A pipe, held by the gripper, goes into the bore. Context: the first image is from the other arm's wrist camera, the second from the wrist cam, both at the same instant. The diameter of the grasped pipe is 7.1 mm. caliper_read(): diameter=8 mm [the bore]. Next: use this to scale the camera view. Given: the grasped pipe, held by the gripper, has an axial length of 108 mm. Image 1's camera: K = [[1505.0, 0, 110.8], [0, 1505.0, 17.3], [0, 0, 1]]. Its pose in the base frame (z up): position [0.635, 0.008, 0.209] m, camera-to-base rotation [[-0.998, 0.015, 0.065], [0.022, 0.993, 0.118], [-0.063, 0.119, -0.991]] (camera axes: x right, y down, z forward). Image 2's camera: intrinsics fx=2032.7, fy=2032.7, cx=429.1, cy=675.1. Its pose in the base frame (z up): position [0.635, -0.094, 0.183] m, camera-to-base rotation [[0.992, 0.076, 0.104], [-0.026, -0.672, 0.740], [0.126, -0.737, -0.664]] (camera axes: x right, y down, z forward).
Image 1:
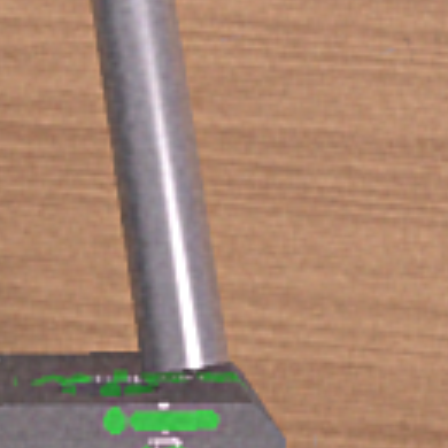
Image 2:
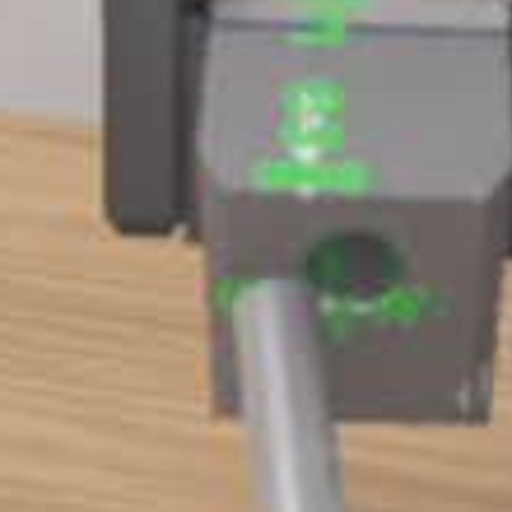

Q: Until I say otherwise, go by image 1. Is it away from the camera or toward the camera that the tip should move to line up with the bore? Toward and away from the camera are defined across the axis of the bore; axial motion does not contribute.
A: toward
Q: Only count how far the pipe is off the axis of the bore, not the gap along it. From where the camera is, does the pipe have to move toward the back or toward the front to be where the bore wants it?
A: front
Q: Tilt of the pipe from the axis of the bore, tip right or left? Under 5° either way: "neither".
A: right
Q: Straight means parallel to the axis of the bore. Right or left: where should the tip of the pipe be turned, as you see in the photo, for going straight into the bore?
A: left
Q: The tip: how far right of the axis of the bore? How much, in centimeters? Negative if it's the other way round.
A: 0.60
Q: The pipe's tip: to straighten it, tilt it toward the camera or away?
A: Away, by 7°.
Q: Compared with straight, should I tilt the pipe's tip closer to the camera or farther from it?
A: Farther from the camera.
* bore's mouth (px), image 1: (108, 386)
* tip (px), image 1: (186, 367)
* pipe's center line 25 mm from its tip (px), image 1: (141, 60)
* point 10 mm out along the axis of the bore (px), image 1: (107, 255)
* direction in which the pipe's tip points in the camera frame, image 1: [0.14, 0.97, -0.20]
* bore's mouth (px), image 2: (353, 270)
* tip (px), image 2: (276, 307)
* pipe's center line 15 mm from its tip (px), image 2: (293, 457)
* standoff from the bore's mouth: 0.08 cm
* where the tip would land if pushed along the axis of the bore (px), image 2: (277, 301)
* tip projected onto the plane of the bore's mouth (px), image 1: (186, 377)
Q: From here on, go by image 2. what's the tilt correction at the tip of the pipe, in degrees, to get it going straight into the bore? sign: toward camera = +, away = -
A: -7°
